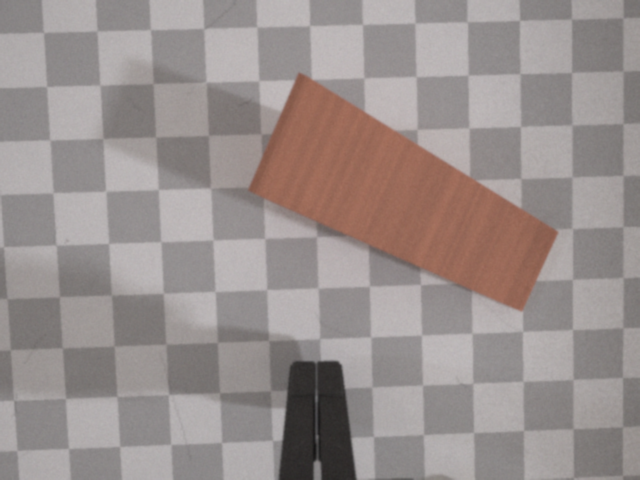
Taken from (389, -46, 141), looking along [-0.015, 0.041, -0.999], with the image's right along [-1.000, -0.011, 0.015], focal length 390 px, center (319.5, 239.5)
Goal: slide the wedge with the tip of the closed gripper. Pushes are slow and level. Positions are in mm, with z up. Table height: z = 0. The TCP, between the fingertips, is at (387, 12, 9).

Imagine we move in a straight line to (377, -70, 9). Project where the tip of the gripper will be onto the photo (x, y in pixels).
(350, 155)

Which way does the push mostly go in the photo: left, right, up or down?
up

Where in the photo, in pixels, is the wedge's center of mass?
(382, 197)

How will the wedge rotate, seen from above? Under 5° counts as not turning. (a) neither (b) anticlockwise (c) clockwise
c

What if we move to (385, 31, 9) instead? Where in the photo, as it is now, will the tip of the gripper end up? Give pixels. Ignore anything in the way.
(323, 446)

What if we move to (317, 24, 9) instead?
(517, 429)

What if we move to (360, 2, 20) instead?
(402, 376)
